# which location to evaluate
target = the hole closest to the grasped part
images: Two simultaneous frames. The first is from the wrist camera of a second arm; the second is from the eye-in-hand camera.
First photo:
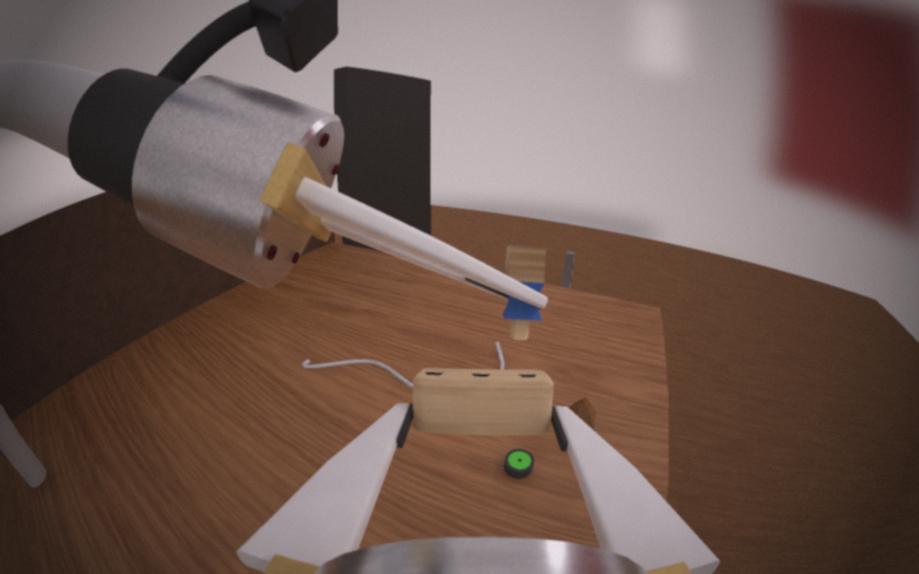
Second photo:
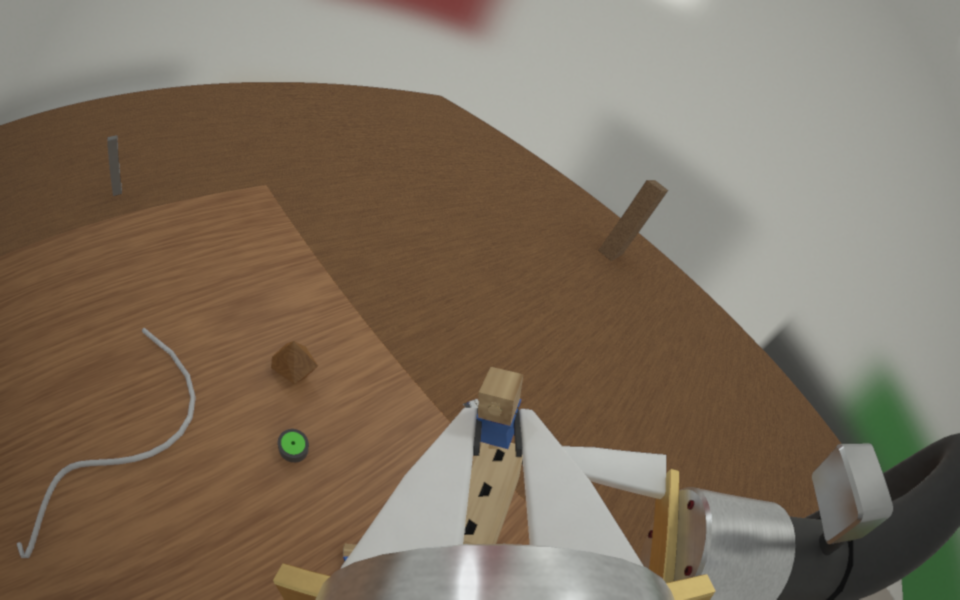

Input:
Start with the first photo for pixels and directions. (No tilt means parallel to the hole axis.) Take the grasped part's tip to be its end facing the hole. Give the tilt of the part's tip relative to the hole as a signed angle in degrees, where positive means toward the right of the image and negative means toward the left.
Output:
-2°

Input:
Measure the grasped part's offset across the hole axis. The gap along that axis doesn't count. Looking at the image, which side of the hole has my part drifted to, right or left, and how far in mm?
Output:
Left, 3.9 mm

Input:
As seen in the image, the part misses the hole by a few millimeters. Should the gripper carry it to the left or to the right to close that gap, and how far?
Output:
To the right, 3.9 mm

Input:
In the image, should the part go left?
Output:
No
